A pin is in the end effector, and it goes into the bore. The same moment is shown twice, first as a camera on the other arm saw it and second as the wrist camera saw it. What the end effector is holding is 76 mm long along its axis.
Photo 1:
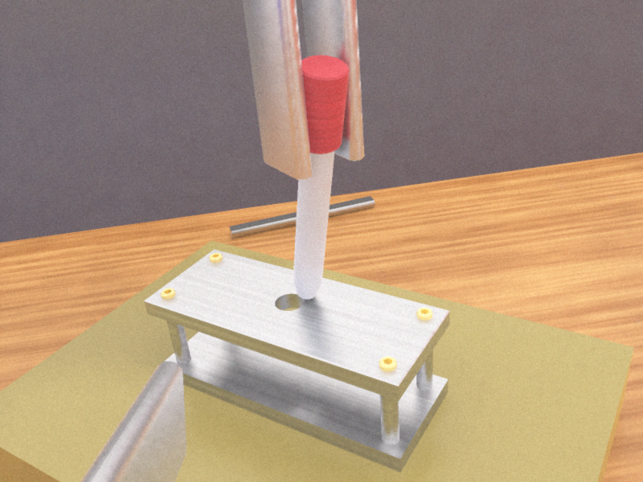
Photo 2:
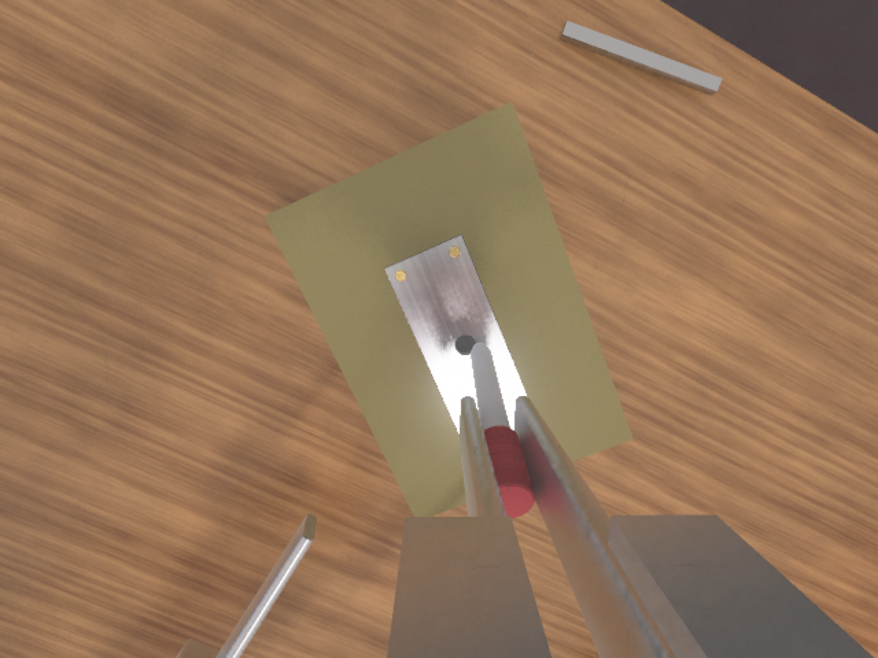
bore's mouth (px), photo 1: (289, 302)
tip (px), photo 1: (306, 292)
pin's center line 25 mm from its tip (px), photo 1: (311, 231)
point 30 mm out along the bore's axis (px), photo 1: (278, 215)
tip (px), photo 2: (479, 348)
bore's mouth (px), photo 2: (465, 345)
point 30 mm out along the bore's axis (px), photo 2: (472, 364)
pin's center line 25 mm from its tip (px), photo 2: (486, 381)
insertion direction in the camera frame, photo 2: [0.00, -0.18, 0.98]
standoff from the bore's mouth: 1.5 mm
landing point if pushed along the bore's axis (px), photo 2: (479, 347)
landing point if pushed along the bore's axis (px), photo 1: (307, 296)

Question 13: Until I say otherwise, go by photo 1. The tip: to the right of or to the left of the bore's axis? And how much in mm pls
5.6 mm right

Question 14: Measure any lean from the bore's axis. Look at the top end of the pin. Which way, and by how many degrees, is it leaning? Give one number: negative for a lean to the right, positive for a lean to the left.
-7°

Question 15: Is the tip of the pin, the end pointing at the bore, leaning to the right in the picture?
No

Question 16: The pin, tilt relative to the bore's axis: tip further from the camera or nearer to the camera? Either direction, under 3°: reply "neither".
further

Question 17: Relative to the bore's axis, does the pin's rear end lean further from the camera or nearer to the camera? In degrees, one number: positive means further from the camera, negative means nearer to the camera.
-13

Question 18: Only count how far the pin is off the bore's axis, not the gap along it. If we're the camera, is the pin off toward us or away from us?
away from us

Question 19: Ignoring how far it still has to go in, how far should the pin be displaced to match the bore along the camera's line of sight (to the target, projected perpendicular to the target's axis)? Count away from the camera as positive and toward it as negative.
-2.1 mm
